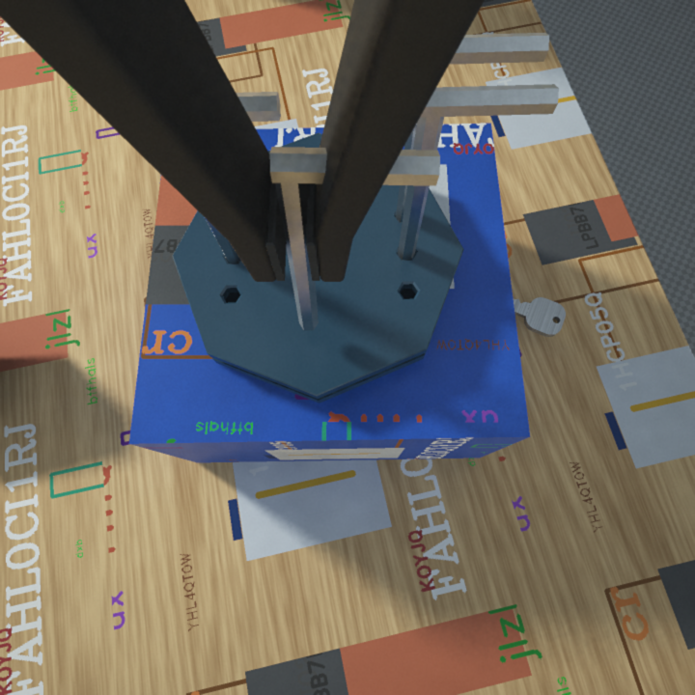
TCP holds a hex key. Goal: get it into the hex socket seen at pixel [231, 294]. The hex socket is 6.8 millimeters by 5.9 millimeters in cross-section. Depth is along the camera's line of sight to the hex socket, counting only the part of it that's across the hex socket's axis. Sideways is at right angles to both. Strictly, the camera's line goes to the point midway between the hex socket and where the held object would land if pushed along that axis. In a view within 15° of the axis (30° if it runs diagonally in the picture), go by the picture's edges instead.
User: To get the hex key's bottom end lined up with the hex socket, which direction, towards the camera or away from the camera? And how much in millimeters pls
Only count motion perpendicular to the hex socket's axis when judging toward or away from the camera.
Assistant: Away, 25.6 mm

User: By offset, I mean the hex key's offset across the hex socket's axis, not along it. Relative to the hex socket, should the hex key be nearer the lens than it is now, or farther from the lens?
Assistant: Farther

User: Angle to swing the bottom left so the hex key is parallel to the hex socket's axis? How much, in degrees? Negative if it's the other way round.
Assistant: -3

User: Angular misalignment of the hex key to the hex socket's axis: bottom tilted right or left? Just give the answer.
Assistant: Left

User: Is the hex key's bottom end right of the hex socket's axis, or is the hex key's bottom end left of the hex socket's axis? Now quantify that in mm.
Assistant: Right, 20.5 mm

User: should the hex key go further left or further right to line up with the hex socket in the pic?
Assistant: further left
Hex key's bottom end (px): [308, 323]
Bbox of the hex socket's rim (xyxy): [222, 286, 239, 302]
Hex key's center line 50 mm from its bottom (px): [299, 247]
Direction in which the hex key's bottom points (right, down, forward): [-0.03, 0.33, 0.94]
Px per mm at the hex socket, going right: 2.8
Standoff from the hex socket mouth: 8.0 mm
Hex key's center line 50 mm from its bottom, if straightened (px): [289, 251]
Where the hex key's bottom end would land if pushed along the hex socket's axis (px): [311, 331]
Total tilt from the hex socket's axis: 3 degrees
